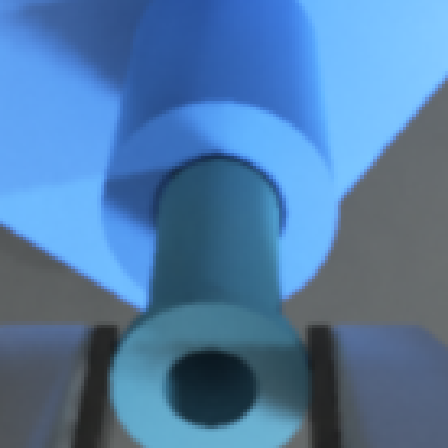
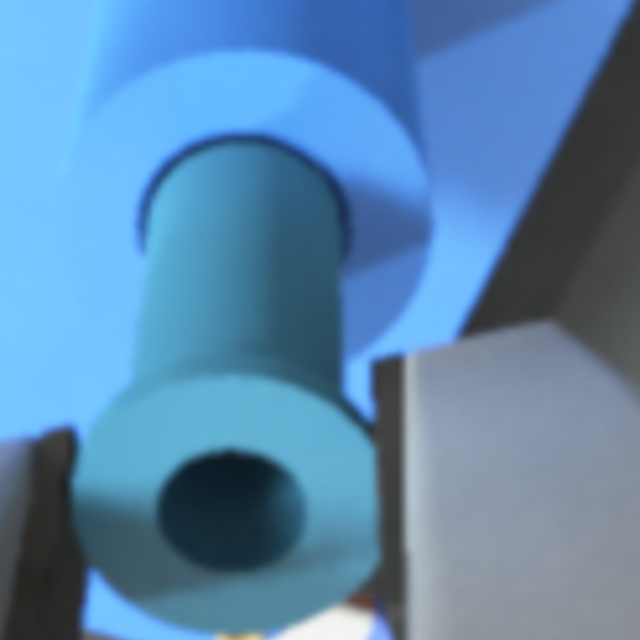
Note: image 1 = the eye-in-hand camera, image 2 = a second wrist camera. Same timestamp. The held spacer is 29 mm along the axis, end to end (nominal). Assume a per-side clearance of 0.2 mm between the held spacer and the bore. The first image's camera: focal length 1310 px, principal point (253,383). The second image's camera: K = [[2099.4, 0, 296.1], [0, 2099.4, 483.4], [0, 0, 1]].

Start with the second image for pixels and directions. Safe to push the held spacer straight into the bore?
Yes. It's lined up and straight, so guide it straight in.
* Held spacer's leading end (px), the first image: (219,214)
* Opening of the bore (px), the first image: (218,214)
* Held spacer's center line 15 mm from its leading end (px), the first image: (215,297)
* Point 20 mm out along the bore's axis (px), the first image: (213,327)
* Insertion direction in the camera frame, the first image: [0.00, -0.56, 0.83]
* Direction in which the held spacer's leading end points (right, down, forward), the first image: [0.00, -0.56, 0.83]
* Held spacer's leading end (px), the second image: (244,230)
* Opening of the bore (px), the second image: (244,228)
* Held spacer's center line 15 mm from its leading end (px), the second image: (238,363)
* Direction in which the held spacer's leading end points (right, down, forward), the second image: [0.00, -0.56, 0.83]
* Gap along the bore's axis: 0.2 mm
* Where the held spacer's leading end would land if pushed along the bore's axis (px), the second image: (244,229)
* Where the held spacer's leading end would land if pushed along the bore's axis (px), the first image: (219,214)
